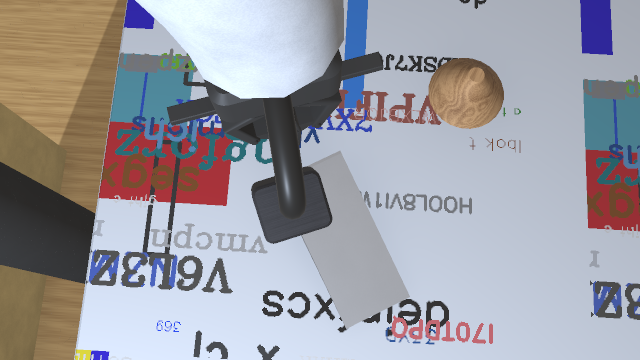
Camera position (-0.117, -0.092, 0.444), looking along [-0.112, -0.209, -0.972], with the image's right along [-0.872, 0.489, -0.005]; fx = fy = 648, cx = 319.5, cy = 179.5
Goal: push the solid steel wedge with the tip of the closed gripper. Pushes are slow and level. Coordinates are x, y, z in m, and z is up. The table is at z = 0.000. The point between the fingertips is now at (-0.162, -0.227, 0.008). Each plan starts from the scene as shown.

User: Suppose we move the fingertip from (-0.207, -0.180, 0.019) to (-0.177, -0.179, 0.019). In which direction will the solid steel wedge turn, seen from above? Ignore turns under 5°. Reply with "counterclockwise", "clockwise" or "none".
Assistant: counterclockwise

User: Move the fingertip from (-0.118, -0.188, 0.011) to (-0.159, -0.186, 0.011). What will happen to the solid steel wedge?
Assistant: It slides, and turns clockwise by about 25° (seen from above).

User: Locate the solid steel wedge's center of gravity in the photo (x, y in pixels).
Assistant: (333, 221)

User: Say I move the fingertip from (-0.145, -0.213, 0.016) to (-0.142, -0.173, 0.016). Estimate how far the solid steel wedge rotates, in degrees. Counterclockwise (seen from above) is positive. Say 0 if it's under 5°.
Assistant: 15

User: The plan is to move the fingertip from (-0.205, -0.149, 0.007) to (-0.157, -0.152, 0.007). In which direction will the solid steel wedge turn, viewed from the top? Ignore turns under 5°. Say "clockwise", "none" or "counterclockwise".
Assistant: clockwise

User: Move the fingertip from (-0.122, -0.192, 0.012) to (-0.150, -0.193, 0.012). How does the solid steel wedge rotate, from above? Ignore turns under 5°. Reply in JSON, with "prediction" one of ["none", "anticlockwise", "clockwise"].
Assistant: {"prediction": "clockwise"}

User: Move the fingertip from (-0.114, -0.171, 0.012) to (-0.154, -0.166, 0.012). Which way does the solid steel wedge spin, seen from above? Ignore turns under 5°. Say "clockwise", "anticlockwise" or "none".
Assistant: clockwise
